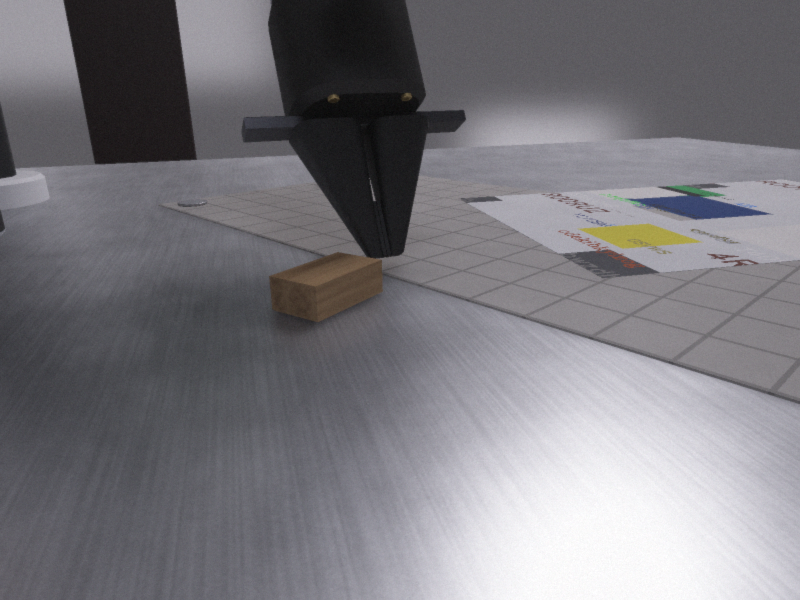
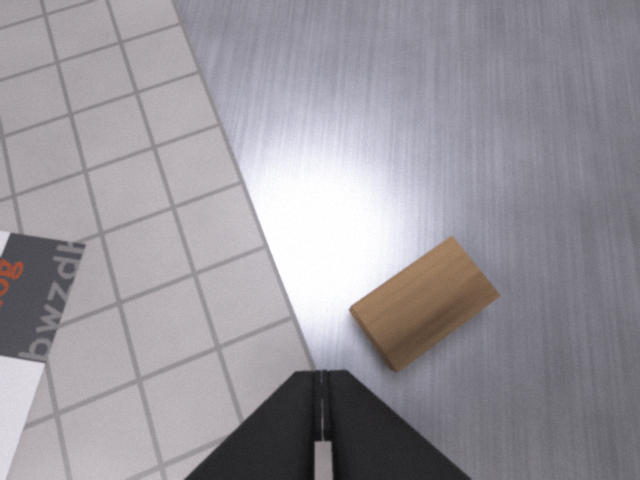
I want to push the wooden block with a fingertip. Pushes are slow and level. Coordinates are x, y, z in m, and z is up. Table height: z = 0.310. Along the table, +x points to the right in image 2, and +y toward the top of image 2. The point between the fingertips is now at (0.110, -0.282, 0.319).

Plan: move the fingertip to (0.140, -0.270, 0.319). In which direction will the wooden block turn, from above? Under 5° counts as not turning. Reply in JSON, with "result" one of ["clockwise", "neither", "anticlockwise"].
{"result": "anticlockwise"}

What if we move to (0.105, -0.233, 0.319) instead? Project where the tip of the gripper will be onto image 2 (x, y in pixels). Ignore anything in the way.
(307, 224)

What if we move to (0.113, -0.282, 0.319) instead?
(332, 374)
